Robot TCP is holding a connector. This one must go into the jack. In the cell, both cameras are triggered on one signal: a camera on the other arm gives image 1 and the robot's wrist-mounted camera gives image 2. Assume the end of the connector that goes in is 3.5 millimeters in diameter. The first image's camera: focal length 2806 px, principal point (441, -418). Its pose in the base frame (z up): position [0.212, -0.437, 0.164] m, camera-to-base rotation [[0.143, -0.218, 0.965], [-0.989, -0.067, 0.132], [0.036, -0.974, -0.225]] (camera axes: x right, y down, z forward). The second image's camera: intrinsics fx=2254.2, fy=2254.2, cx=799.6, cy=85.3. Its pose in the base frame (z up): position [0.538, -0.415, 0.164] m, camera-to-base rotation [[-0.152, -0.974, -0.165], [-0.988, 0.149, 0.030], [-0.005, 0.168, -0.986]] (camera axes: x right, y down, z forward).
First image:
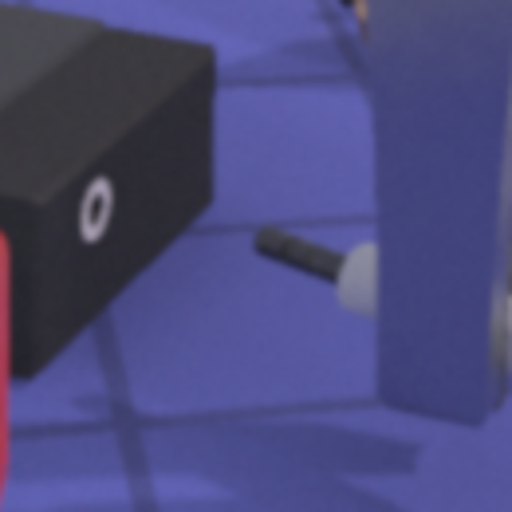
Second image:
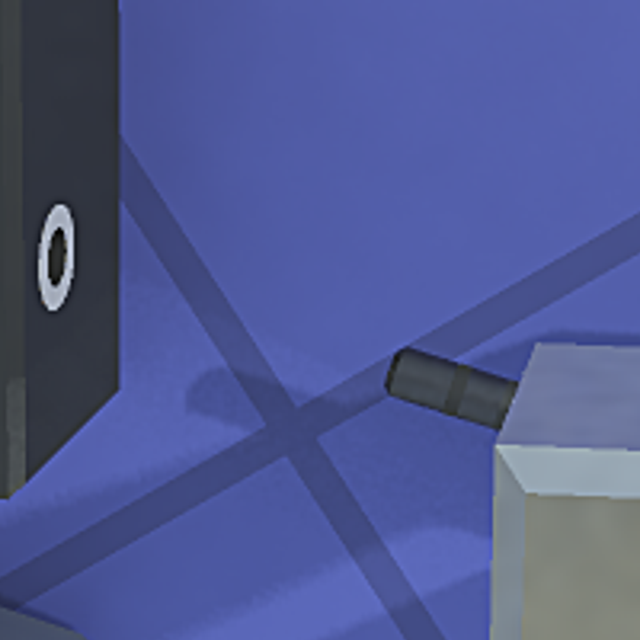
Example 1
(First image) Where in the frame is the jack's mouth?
(95, 209)

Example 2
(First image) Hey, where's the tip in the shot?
(259, 239)

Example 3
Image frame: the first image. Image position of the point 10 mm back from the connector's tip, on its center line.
(329, 265)

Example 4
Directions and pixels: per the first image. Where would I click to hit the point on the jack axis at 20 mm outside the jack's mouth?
(252, 240)

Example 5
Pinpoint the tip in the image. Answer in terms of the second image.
(390, 368)

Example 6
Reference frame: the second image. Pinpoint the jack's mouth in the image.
(56, 257)

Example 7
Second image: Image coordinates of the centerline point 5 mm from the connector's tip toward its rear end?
(462, 391)

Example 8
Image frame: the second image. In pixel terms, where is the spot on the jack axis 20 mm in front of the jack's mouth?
(352, 270)

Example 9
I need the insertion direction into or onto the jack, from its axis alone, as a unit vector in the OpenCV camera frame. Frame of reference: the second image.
[-1.00, -0.05, 0.00]

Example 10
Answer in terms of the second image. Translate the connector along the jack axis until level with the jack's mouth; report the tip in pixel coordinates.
(40, 352)

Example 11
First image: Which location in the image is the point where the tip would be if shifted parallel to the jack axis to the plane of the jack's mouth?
(74, 202)

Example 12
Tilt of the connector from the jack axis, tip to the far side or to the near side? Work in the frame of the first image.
Far side

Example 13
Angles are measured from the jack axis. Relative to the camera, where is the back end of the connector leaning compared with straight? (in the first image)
Toward the camera

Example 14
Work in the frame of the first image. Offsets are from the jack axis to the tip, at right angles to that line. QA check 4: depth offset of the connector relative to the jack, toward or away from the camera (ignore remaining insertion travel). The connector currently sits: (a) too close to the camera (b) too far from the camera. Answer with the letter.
a

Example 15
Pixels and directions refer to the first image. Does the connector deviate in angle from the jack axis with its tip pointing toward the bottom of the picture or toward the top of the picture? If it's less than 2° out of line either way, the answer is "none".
Up
